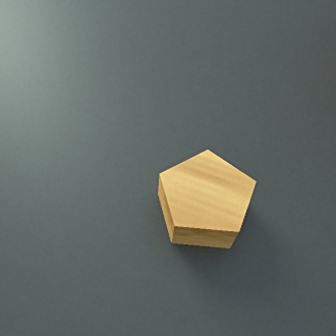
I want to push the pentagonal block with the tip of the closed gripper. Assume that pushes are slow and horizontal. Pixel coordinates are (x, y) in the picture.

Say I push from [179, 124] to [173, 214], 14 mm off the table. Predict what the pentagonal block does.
It slides, and turns counterclockwise by about 45° (seen from above).
